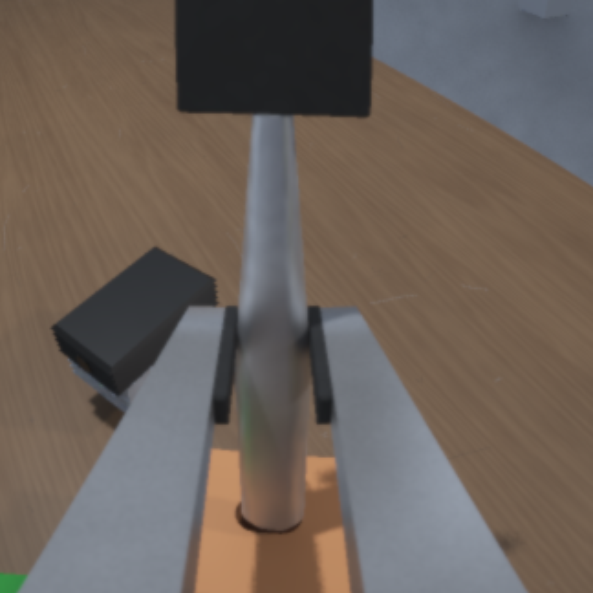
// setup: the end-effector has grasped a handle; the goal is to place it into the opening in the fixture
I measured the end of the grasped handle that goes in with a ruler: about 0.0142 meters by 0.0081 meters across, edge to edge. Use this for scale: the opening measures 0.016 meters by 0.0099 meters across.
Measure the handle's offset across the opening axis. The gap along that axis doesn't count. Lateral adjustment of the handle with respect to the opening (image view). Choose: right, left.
Left
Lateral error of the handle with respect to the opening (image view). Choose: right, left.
Right
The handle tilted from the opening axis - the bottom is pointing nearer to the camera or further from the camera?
Nearer
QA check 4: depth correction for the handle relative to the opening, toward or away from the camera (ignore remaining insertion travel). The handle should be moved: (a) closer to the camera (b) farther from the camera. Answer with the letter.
b
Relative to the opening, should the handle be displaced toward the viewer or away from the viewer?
Away from the viewer
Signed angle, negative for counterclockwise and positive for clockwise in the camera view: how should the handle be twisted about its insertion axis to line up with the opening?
-4°
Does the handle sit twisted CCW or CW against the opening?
It sits twisted 4° CW.
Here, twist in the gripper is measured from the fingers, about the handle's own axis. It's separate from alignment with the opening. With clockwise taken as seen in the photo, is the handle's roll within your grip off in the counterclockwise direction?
No
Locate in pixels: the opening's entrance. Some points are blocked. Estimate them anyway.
(268, 514)
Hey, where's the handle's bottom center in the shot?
(272, 522)
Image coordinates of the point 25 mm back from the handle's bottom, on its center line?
(272, 449)
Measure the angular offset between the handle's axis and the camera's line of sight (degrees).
38 deg
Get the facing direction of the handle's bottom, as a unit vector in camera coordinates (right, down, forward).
[0.00, 0.96, 0.27]
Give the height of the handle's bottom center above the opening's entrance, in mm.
1.1 mm
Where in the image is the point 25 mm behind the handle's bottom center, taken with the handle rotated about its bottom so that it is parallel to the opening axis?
(273, 480)
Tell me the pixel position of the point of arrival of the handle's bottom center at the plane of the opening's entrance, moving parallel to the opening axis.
(272, 523)
